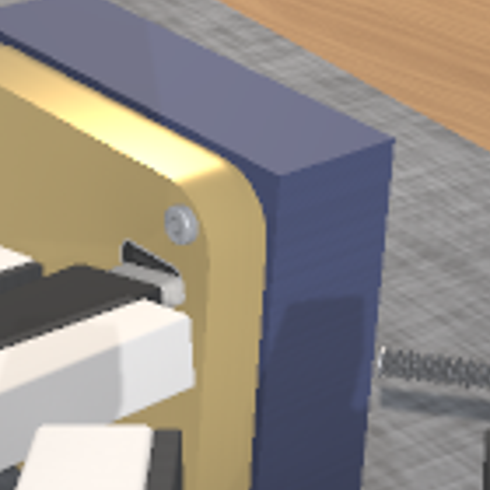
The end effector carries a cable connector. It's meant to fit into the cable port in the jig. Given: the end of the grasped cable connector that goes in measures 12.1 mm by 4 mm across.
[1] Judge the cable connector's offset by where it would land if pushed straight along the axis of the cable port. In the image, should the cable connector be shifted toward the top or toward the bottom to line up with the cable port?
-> Toward the top
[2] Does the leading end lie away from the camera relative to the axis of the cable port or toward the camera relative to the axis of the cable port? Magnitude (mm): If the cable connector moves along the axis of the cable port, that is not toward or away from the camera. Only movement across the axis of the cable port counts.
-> 3 mm toward
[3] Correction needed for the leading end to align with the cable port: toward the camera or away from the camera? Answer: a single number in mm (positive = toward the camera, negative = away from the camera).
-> -3
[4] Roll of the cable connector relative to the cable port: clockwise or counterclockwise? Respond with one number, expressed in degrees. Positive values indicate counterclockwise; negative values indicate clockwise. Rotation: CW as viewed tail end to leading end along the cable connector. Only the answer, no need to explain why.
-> 10
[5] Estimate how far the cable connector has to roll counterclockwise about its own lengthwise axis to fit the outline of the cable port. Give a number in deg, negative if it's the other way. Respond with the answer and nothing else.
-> -10
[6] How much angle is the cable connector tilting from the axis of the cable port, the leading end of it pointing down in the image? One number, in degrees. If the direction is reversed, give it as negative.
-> -3
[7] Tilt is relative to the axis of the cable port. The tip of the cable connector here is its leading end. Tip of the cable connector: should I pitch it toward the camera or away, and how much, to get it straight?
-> Toward, 4°
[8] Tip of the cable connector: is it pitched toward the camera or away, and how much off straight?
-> Away, 4°
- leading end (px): [154, 282]
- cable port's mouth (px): [151, 269]
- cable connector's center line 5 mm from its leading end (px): [128, 293]
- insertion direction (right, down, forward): [0.71, -0.25, 0.65]
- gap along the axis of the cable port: 2 mm
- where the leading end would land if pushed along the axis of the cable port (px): [165, 278]
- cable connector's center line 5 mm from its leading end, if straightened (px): [126, 292]
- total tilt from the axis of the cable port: 5°
